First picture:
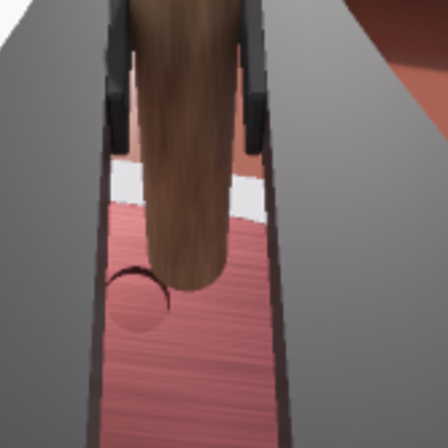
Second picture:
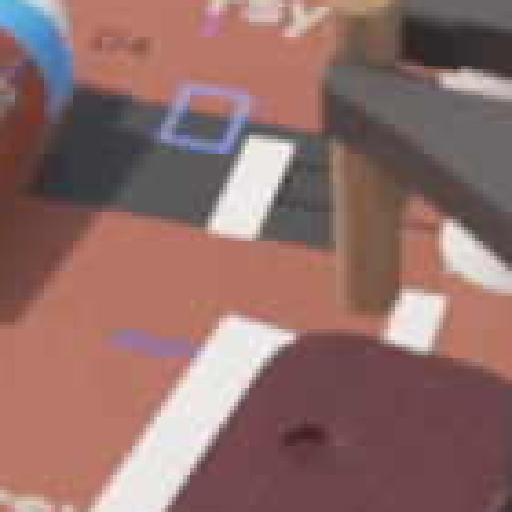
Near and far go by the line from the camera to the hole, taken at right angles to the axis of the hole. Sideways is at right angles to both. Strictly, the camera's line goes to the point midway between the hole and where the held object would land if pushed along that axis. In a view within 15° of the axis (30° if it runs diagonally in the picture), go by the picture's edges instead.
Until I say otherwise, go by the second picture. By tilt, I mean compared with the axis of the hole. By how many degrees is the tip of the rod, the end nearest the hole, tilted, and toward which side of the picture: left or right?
3.5° to the right

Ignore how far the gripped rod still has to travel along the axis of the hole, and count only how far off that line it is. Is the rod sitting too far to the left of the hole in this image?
No

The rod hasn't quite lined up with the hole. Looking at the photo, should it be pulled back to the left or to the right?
It should be pulled back to the left.

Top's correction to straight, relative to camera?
9.7° away from the camera.
